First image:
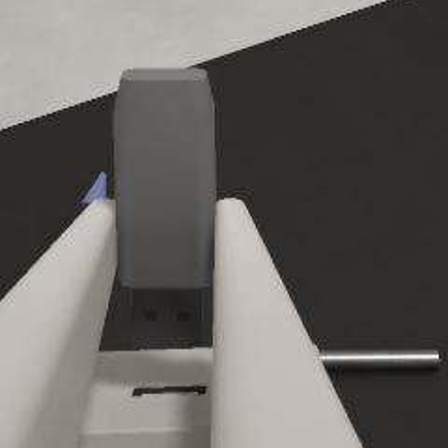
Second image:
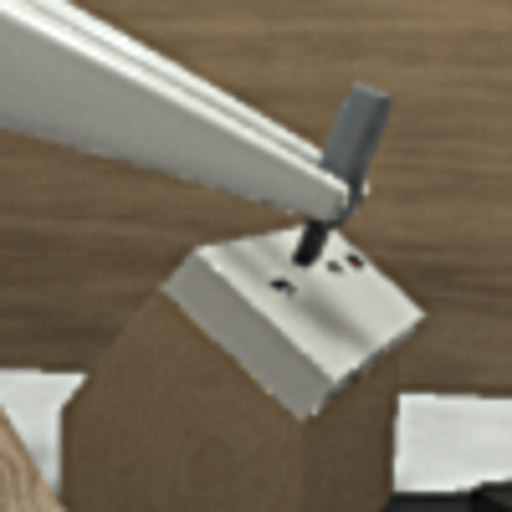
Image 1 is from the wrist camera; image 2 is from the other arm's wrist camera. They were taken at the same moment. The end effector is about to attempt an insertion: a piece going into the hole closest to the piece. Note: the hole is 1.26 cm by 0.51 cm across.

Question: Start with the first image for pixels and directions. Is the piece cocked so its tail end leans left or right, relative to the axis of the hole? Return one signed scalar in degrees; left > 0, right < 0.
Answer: -1
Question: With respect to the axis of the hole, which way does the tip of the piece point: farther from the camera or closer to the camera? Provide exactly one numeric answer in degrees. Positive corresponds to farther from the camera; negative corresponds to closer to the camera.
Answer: 18
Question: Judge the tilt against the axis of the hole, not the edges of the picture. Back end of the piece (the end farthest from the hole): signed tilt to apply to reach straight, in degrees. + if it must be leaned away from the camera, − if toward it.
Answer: 18°
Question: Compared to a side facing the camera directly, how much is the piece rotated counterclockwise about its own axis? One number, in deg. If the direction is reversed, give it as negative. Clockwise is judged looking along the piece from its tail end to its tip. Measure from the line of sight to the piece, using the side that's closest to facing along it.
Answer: -4
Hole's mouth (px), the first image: (169, 391)
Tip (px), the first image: (168, 340)
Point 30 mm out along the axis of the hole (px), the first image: (162, 212)
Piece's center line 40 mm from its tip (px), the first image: (164, 114)
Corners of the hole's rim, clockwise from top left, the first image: (134, 387), (207, 385), (205, 394), (130, 397)
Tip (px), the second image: (304, 262)
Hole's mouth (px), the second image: (283, 286)
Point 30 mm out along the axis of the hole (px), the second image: (358, 198)
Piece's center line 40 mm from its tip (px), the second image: (364, 116)
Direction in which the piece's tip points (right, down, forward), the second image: [-0.34, 0.87, 0.36]
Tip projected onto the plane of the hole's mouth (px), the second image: (283, 287)
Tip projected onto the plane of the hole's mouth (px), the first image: (170, 391)
